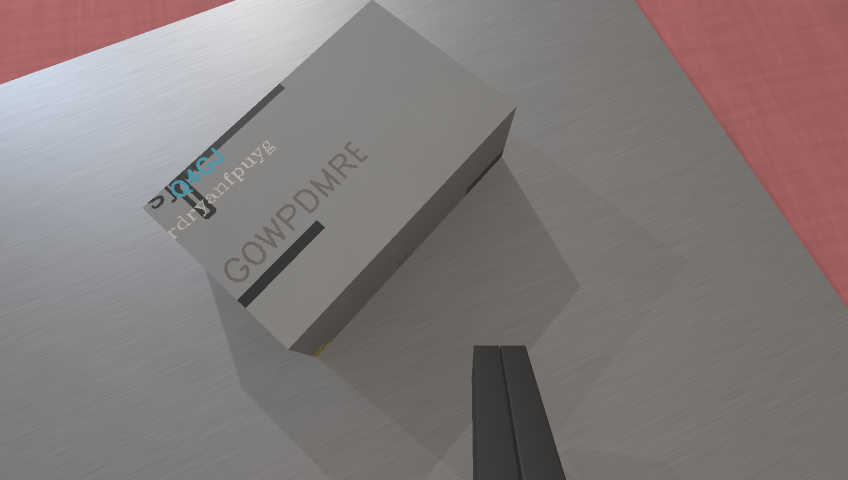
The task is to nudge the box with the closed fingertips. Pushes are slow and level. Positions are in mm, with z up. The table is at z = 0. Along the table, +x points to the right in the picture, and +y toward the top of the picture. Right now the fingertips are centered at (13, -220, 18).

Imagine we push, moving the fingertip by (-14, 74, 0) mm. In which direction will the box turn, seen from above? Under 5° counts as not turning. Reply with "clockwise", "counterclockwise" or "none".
counterclockwise
